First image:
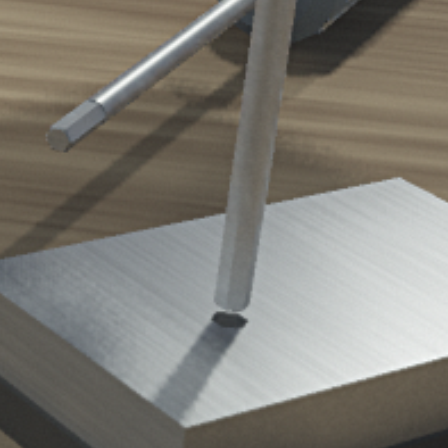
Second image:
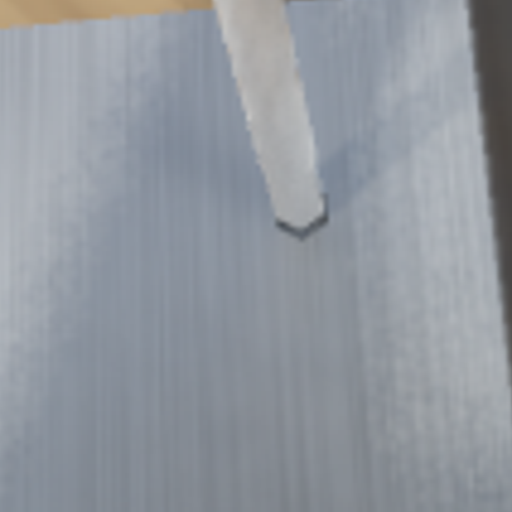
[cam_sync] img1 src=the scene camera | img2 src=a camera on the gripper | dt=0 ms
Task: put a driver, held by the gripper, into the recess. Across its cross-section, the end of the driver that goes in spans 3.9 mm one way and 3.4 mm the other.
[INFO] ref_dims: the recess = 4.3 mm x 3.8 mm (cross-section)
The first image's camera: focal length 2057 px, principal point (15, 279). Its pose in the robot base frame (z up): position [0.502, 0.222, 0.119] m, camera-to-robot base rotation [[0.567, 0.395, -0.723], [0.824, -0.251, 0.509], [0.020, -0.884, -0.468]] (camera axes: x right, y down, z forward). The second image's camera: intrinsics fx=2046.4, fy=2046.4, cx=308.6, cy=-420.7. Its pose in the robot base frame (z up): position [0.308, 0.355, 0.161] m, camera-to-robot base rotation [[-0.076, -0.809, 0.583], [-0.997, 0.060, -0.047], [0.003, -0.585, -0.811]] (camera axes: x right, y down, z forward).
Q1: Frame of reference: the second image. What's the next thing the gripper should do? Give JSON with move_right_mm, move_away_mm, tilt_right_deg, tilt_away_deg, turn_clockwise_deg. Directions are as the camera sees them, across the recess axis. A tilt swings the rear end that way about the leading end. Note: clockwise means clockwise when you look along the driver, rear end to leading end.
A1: {"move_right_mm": 0.0, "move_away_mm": 0.1, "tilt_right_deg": 0, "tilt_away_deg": 0, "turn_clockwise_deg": 0}
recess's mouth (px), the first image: (229, 319)
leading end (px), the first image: (231, 304)
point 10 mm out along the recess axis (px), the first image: (242, 234)
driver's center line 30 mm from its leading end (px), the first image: (271, 36)
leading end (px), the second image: (299, 203)
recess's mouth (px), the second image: (301, 210)
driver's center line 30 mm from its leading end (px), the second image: (258, 38)
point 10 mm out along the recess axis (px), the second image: (289, 163)
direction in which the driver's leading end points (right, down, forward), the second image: [0.08, 0.58, 0.81]
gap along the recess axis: 1.8 mm
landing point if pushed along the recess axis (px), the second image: (301, 211)
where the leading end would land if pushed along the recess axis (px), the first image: (229, 319)
